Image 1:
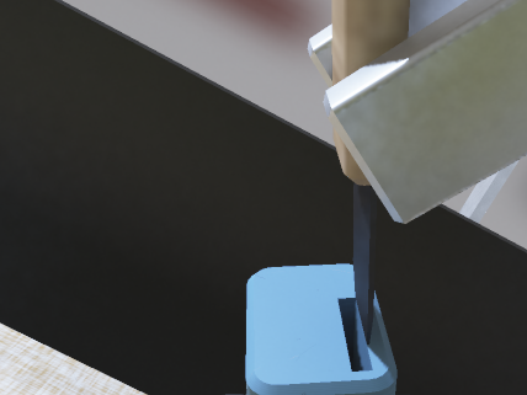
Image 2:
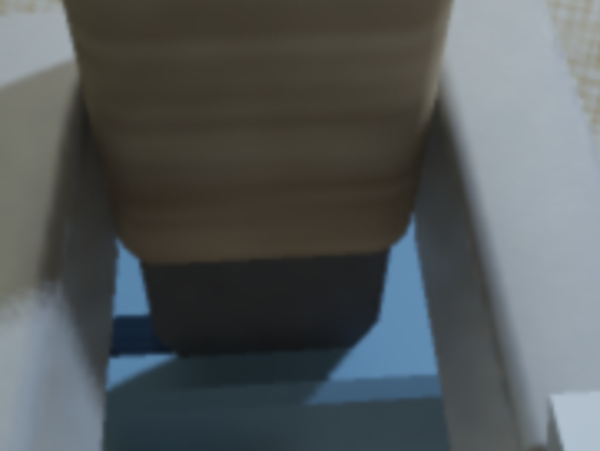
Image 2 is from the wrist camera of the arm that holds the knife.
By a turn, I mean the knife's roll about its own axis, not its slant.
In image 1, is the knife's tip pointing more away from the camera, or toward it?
Away
